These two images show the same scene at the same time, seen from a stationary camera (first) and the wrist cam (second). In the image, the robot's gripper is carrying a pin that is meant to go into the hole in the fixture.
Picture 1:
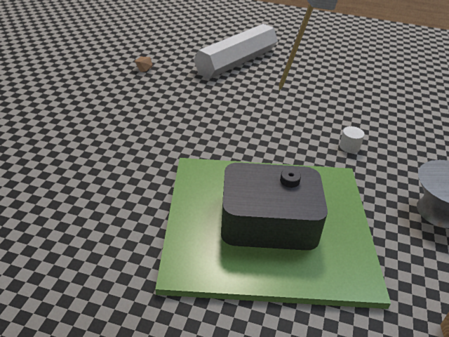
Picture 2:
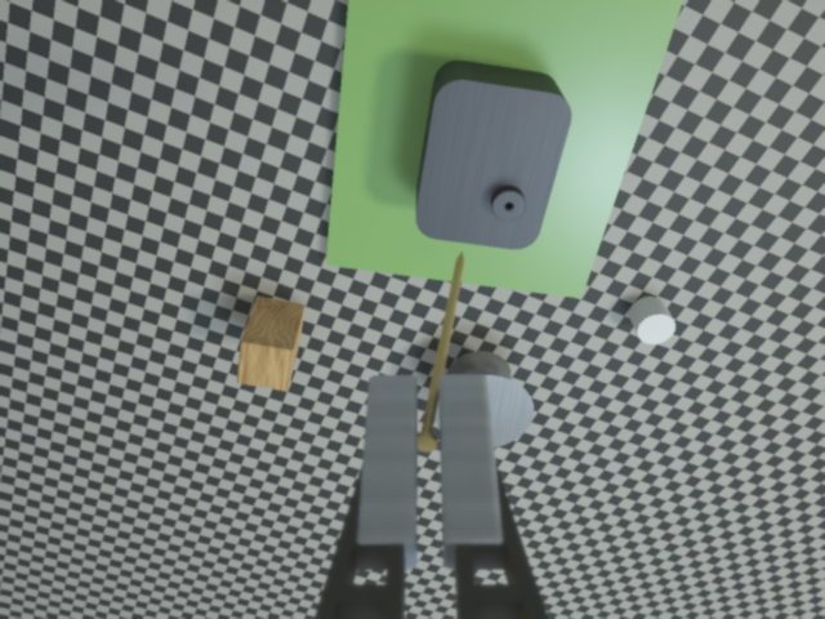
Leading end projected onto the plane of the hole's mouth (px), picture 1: (263, 200)
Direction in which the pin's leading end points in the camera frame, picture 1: [-0.21, 0.65, 0.73]
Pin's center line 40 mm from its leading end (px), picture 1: (304, 22)
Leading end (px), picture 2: (462, 252)
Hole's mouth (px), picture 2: (509, 206)
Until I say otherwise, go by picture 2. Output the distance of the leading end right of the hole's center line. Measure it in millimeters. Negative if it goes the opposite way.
-18.1
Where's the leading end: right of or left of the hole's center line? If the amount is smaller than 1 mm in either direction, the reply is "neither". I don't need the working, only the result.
Left
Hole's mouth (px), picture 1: (291, 174)
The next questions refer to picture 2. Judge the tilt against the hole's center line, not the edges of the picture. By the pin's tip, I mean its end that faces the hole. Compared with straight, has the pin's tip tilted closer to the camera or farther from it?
Closer to the camera.
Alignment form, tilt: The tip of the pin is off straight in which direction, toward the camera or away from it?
The tip is off straight by 6.1° toward the camera.
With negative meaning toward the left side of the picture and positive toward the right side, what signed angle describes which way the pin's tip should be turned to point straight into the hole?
-10.9°
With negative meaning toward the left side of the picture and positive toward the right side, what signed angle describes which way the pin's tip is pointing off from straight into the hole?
+10.9°
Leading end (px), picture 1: (279, 90)
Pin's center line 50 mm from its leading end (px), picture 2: (436, 382)
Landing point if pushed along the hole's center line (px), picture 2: (451, 150)
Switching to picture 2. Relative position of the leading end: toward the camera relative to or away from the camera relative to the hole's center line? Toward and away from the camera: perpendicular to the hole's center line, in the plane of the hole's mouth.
Toward
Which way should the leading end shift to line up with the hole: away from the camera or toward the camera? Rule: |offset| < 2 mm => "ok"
Away
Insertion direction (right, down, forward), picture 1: [-0.05, 0.77, 0.64]
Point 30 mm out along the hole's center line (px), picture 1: (297, 139)
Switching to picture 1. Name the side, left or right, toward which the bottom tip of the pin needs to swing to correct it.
right
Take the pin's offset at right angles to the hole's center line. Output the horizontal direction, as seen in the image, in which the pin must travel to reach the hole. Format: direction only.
right
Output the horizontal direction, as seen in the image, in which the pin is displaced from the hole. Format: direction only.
left
